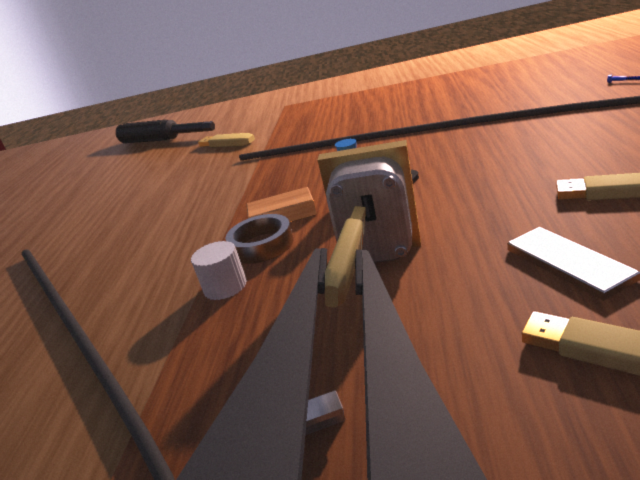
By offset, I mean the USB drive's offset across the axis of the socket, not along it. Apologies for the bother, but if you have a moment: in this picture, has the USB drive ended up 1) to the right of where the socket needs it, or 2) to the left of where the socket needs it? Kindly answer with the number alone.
2
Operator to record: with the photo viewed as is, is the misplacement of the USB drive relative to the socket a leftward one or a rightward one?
Leftward
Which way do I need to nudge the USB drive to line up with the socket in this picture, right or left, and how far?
Right, 3.2 mm
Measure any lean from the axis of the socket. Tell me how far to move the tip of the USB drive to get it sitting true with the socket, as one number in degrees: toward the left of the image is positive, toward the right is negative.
7°
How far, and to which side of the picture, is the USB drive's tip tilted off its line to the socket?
7° to the right
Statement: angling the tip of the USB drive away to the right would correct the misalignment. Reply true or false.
false
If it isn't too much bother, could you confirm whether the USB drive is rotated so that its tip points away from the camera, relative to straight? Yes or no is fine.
No
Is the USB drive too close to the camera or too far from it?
Too far
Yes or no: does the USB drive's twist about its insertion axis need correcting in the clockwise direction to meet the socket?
No
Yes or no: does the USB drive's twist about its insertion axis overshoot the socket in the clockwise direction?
Yes
